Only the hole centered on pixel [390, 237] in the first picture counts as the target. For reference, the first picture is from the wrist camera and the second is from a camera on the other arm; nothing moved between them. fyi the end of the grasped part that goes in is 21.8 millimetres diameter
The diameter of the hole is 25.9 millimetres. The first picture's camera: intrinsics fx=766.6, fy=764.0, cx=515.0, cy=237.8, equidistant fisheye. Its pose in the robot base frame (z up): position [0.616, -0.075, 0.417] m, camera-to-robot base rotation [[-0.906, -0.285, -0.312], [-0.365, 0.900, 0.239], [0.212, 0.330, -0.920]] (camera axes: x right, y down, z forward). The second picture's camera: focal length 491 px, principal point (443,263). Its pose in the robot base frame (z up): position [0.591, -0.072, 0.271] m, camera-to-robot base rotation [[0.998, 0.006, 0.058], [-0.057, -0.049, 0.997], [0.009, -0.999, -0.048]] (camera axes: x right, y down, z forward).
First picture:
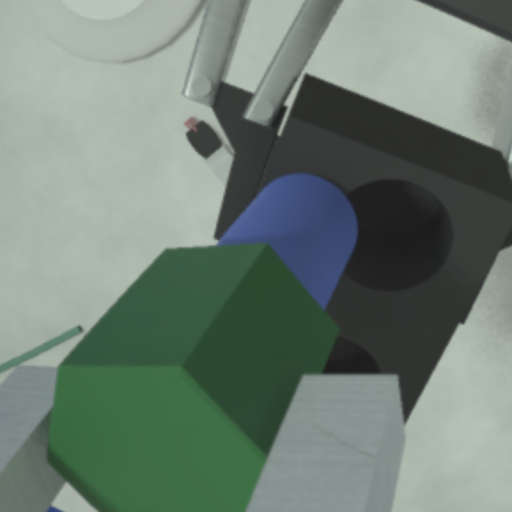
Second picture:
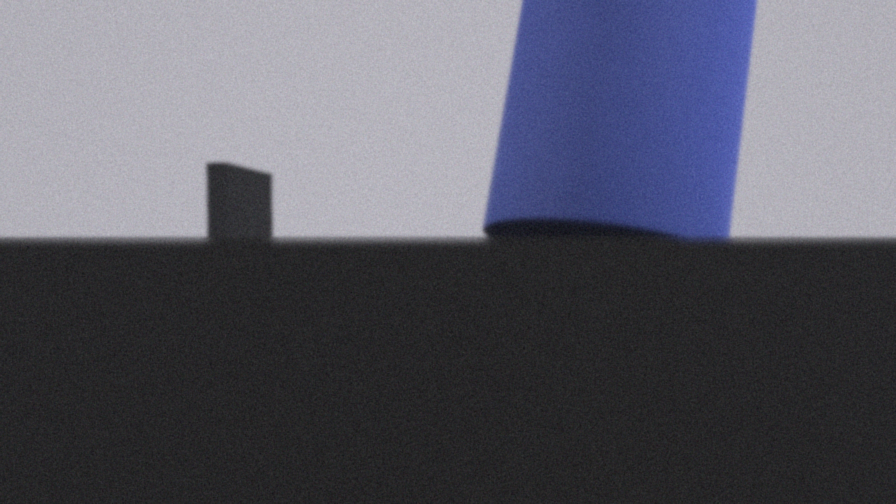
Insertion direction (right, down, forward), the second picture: [0.00, 0.99, -0.10]
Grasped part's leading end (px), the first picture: (304,225)
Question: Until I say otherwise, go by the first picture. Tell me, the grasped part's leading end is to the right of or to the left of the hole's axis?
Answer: Left
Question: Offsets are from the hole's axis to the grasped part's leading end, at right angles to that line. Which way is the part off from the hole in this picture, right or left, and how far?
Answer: Left, 18 mm
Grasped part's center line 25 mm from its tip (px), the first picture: (267,282)
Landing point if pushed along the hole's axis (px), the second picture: (596,270)
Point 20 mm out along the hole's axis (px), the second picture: (411,52)
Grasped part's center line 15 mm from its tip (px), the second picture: (617,99)
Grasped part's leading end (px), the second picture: (595,248)
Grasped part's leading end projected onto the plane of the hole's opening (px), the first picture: (305,220)
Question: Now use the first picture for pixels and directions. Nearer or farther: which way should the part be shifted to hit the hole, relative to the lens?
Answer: Farther
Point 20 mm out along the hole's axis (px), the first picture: (391,288)
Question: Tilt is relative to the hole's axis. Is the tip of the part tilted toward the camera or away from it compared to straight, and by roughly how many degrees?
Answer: Away from the camera, 3°
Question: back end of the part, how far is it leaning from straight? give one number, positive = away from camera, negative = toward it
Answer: -3°
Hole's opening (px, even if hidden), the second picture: (410,267)
